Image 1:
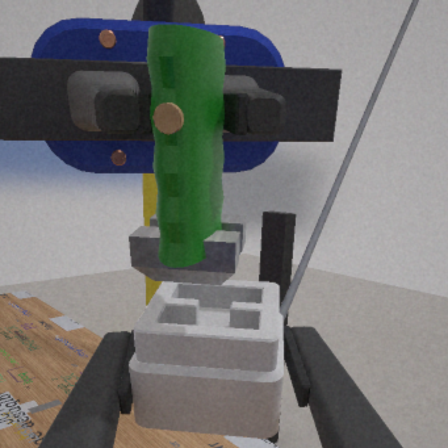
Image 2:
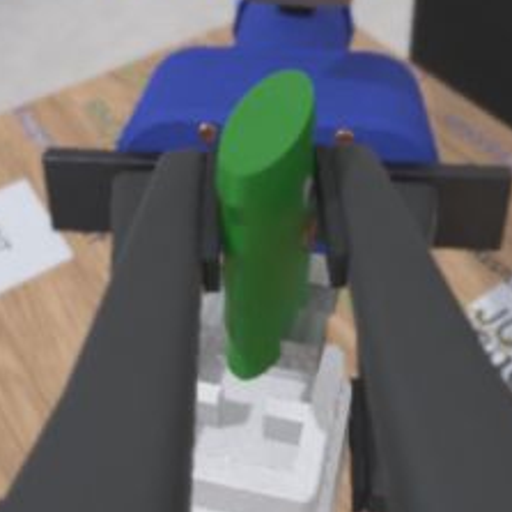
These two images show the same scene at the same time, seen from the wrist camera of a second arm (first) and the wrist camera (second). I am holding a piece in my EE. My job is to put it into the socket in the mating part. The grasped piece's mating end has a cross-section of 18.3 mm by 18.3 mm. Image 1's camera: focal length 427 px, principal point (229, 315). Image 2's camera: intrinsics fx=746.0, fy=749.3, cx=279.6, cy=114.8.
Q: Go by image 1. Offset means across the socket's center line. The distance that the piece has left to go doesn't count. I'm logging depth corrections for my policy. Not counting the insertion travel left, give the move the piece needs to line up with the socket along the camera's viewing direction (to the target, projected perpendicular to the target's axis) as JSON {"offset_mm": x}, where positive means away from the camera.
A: {"offset_mm": 5}

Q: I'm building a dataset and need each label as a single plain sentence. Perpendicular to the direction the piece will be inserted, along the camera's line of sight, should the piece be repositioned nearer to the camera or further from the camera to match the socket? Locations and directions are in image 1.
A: It should be repositioned further from the camera.

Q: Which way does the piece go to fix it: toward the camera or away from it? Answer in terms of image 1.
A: Away from the camera, 5 mm.

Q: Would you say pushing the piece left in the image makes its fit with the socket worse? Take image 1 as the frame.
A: Yes

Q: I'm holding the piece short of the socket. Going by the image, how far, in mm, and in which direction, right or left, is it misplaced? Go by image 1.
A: 4 mm, left

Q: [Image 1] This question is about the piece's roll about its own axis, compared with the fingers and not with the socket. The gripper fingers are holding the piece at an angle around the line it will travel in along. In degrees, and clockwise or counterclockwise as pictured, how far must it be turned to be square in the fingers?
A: 18.0 degrees, counterclockwise

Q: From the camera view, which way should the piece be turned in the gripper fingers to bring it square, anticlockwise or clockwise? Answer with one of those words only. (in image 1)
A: anticlockwise

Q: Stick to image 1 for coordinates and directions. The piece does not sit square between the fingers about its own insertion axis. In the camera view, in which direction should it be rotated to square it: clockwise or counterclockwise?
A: Counterclockwise
